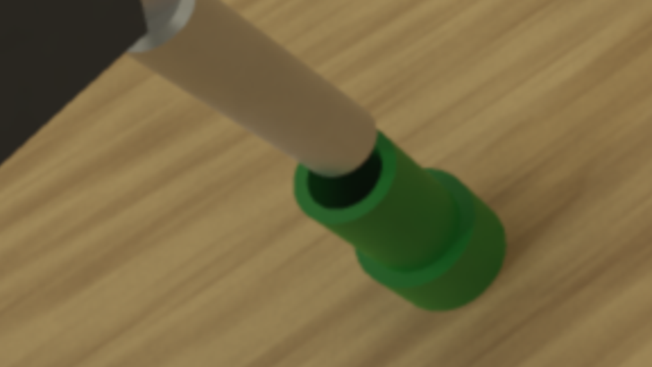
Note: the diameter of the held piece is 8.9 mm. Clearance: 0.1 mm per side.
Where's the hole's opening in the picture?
(344, 172)

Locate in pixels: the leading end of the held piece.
(343, 142)

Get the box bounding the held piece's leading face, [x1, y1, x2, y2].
[313, 113, 372, 171]

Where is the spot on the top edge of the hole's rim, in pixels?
(353, 137)

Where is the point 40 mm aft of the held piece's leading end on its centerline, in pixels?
(166, 20)

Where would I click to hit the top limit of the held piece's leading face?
(349, 113)

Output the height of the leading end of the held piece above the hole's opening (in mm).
4.7 mm

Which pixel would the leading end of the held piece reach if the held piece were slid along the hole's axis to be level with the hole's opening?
(357, 153)

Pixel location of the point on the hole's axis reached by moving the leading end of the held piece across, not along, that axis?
(330, 161)

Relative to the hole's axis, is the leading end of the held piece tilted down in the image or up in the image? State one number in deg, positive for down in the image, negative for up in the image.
-0.7

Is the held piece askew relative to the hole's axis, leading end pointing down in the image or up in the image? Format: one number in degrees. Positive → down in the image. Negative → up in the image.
-0.7

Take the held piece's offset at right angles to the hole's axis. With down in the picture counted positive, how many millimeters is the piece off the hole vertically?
-2.4 mm

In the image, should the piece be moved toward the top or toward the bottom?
Bottom

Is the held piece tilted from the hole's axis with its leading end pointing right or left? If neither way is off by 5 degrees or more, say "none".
none
